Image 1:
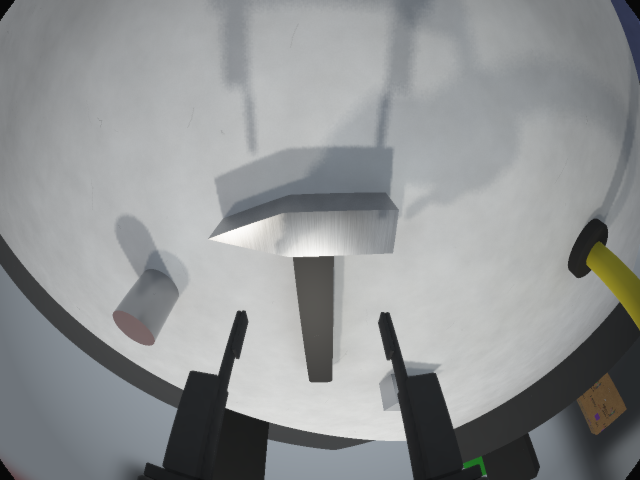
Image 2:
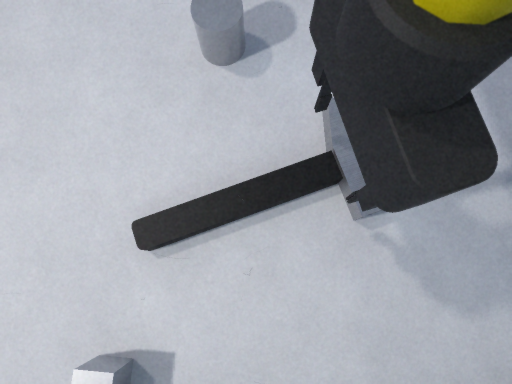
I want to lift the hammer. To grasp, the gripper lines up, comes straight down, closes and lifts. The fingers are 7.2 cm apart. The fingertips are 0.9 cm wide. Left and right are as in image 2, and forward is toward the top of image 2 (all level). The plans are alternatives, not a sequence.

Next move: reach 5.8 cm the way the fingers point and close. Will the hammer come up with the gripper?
Yes

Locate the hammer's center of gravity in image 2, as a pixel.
[341, 168]

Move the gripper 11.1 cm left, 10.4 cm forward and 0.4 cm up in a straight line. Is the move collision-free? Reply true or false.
true

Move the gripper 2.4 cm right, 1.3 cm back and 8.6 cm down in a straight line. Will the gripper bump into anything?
Yes.
